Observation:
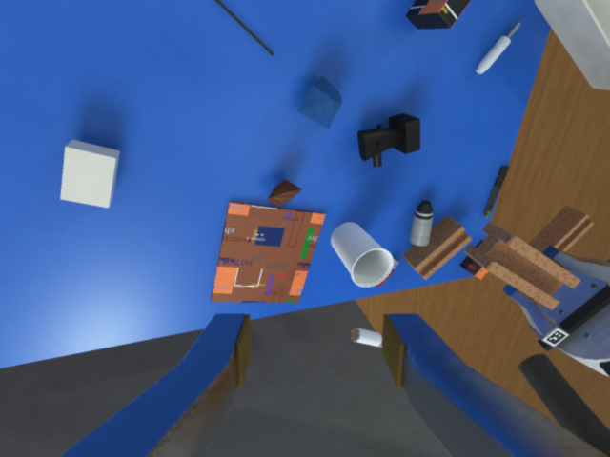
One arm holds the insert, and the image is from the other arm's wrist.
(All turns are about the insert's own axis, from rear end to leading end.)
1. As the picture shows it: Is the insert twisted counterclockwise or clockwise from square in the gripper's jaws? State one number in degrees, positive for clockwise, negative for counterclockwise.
-6.6

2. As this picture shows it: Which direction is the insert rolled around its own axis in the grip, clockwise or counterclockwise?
Counterclockwise
